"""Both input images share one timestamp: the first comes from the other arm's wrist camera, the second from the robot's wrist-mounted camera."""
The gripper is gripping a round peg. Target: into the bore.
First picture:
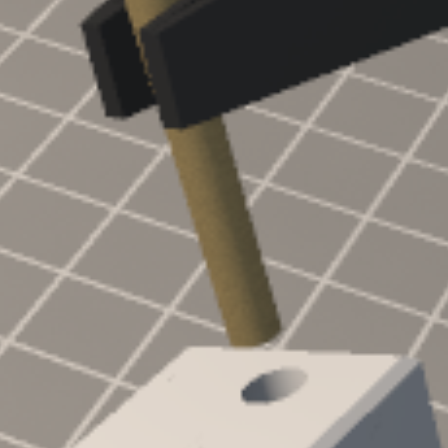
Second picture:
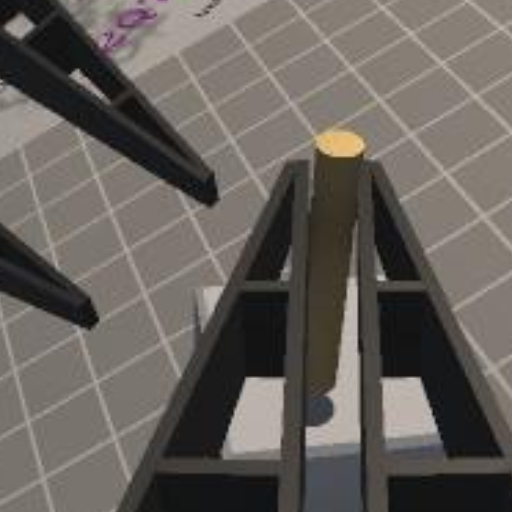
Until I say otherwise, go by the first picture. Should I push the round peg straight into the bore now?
Yes. It's lined up and straight, so guide it straight in.
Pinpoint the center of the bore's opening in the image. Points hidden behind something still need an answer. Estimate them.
(273, 385)
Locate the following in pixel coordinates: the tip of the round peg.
(255, 335)
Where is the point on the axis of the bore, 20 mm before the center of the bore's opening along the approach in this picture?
(226, 225)
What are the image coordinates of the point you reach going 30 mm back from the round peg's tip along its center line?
(179, 76)
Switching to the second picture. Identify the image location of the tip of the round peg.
(316, 380)
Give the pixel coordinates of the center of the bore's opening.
(308, 407)
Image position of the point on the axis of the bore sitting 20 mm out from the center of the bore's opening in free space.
(318, 316)
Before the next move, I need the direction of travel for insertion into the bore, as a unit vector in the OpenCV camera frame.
[-0.08, 0.82, 0.56]
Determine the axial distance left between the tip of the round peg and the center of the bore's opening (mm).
6.5 mm
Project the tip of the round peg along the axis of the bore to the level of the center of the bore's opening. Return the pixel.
(312, 408)
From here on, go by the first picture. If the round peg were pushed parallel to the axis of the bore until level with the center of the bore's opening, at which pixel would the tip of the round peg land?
(270, 384)
